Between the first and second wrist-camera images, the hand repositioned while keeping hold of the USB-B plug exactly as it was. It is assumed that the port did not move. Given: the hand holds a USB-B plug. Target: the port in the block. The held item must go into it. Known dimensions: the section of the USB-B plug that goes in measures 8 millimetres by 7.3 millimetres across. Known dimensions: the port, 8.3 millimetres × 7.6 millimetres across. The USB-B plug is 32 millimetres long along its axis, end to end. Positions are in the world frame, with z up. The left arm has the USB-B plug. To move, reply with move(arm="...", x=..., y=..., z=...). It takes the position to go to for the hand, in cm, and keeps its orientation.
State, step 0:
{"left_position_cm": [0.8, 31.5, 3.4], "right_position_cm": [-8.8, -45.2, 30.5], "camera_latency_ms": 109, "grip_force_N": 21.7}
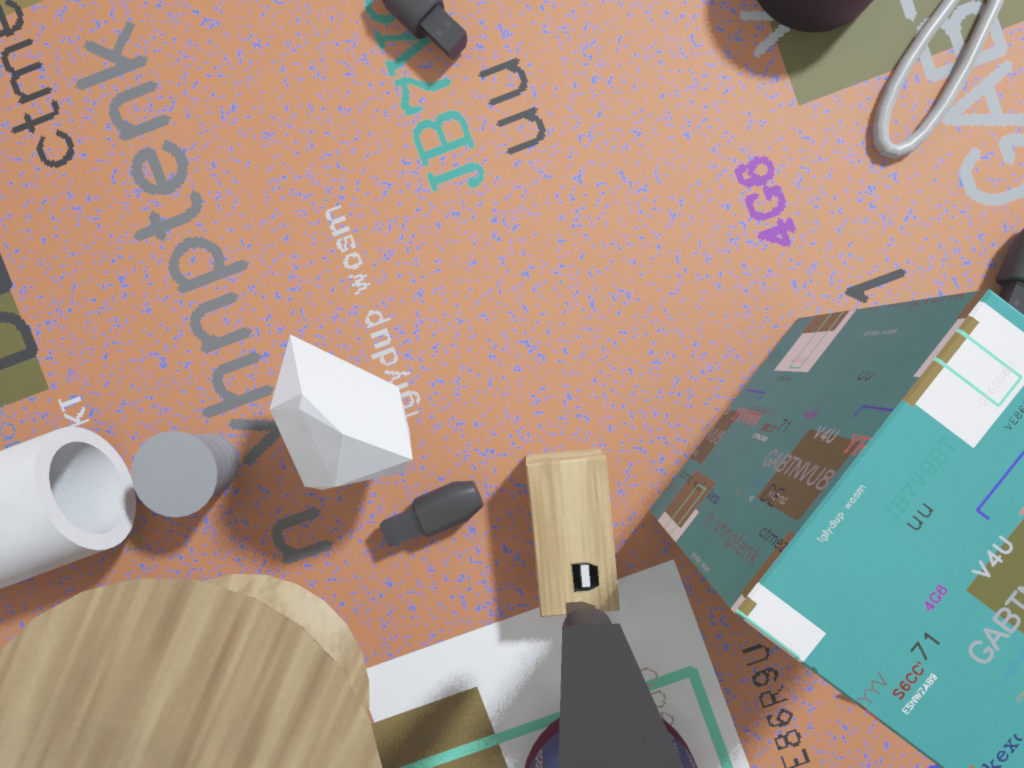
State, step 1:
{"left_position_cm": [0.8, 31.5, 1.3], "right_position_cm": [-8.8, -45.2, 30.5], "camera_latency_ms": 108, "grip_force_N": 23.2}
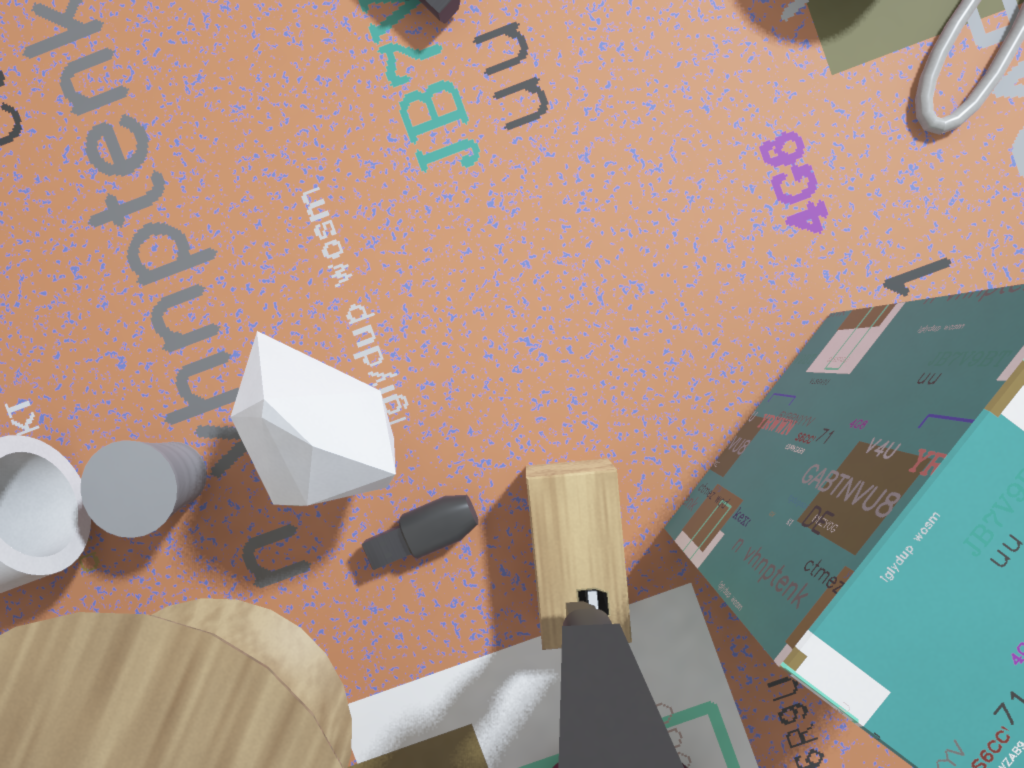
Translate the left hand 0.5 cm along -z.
move(arm="left", x=0.8, y=31.5, z=0.8)
